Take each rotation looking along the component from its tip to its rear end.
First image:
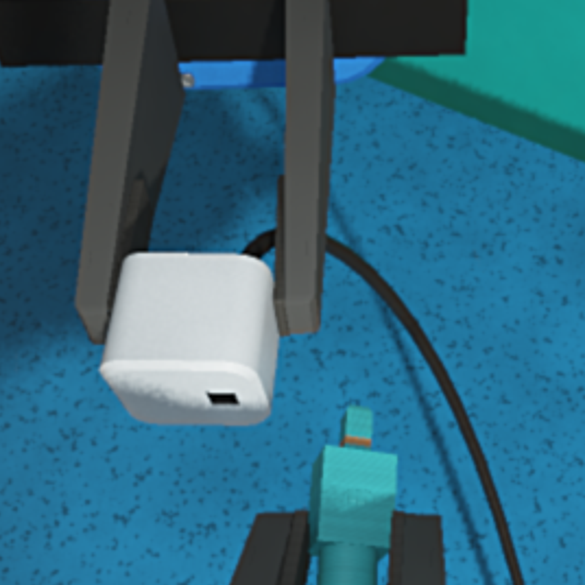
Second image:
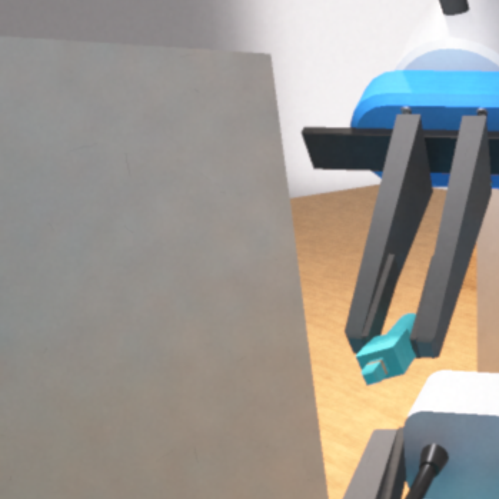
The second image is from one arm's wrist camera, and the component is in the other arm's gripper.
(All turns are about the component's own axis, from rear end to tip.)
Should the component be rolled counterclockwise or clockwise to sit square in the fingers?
clockwise
